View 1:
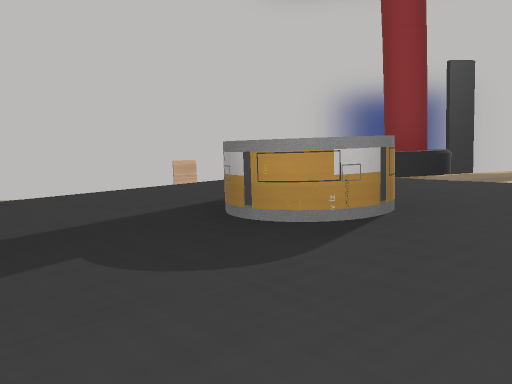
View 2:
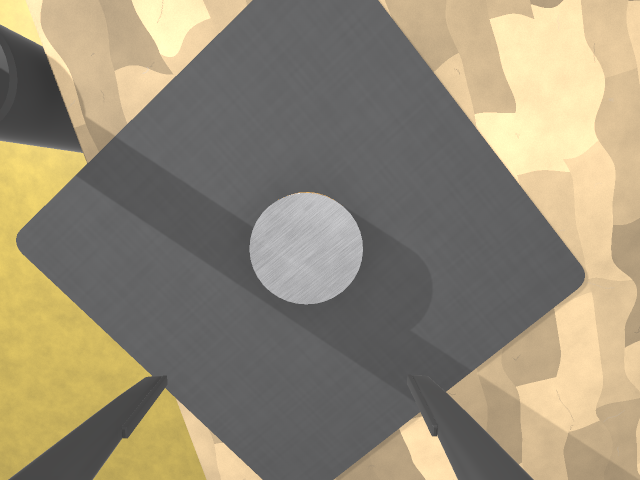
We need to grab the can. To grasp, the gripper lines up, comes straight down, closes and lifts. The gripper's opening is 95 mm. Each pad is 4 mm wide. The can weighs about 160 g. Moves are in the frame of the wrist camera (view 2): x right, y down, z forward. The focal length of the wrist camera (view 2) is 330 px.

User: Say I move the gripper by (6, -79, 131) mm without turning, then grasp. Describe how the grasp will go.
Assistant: It slips out as the fingers close.

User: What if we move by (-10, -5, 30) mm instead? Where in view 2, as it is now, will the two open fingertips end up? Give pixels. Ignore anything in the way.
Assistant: (175, 343) and (370, 342)

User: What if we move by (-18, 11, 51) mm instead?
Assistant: (178, 360) and (350, 360)
